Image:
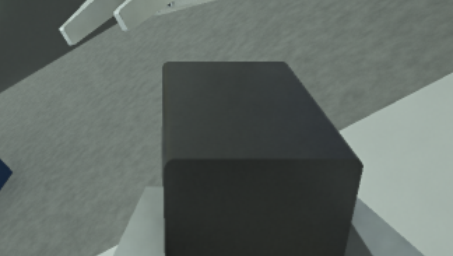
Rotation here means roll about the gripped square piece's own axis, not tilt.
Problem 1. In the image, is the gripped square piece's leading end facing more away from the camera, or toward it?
away
